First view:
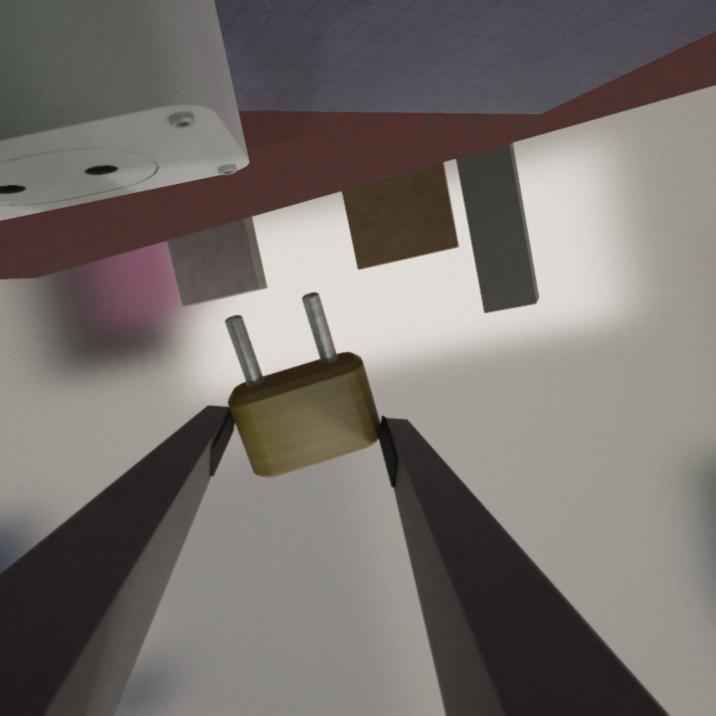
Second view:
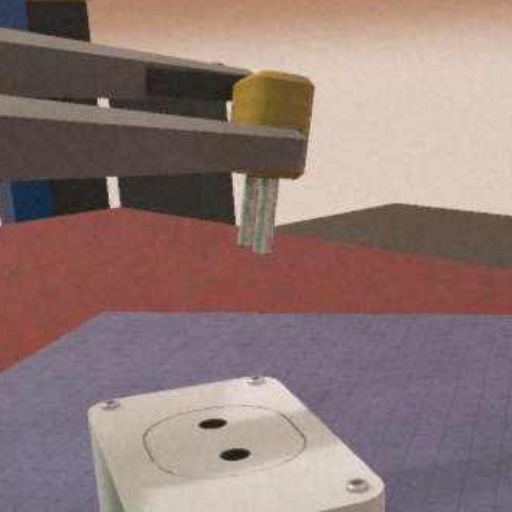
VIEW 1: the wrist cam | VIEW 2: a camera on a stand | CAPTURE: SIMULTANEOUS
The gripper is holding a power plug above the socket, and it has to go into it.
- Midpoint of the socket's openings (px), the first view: (55,179)
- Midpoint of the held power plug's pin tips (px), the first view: (271,305)
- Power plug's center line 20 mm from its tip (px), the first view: (296,381)
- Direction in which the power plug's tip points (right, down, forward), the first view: [-0.26, -0.91, -0.31]
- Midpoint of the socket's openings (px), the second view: (223,438)
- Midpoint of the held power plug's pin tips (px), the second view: (253,250)
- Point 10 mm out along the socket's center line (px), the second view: (219,394)
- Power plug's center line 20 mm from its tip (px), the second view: (263,167)
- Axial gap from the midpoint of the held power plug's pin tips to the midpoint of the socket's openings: 32.6 mm
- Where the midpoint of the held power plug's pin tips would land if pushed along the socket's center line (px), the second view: (262,378)
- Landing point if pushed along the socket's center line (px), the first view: (240,167)

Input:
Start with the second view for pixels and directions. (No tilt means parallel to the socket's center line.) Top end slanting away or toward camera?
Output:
away

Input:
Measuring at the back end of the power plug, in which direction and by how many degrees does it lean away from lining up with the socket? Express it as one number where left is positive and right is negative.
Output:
-11°

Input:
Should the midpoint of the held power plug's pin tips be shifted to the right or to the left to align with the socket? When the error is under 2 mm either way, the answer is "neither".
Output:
Left

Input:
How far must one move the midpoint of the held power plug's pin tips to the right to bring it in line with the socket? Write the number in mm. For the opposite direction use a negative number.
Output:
-10.1

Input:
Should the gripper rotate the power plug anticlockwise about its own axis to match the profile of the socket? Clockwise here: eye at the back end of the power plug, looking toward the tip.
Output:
Yes

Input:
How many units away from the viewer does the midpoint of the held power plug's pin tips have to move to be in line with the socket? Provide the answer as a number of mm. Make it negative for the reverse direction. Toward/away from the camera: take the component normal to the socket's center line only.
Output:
-37.8

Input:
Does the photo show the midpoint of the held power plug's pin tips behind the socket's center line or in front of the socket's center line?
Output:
Behind
